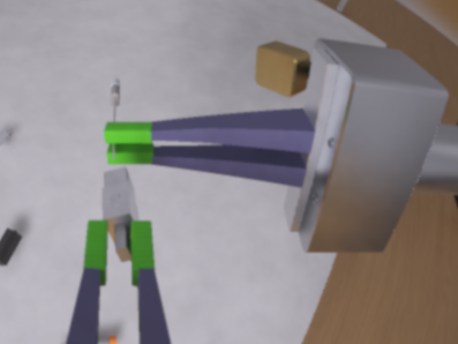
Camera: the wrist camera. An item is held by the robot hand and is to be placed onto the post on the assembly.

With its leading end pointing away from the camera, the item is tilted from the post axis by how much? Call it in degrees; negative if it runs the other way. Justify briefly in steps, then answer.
If it were straight, the item would be seen about 38° from end-on
It's seen about 40° from end-on
Its rear end leans 40 - 38 = 2° away from the camera, so its leading end points towards the camera
Final answer: -2

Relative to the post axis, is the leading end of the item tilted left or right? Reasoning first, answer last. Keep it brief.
Leading end at [119, 181]
30 mm back along its center line: [122, 230]
If it were straight, that would be at [119, 228]
The difference has a component of 3.0 px right
At about 2.56 px/mm, that's 3.0 / 2.56 = 1.2 mm
Its rear end leans asin(1.2 / 30) = 2° that way, so its leading end points left
Final answer: Left

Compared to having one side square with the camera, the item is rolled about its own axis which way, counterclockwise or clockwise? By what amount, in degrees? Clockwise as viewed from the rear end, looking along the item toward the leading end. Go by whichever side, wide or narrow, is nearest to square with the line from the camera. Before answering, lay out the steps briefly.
Across its leading end, its midline runs from [108, 183] to [130, 178]
Square to the camera, that would run from [107, 181] to [130, 180]
So it's rolled about 14° counterclockwise
Final answer: 14° counterclockwise

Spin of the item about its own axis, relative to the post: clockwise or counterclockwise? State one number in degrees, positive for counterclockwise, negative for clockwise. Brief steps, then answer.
Across its leading end, its midline runs from [108, 183] to [130, 178]
Matched to the post, that would run from [107, 181] to [130, 180]
So it's rolled about 17° counterclockwise
Final answer: 17

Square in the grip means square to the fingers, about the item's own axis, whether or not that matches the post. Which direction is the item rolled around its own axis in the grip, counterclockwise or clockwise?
Counterclockwise

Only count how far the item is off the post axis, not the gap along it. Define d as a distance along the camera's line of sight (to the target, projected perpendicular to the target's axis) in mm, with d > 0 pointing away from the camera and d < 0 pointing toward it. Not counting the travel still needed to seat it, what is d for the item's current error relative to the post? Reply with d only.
-2.8

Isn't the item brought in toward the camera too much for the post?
Yes
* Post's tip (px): [113, 155]
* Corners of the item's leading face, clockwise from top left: [103, 172], [125, 165], [134, 189], [113, 195]
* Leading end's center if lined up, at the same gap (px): [113, 185]
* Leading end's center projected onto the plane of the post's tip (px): [119, 150]
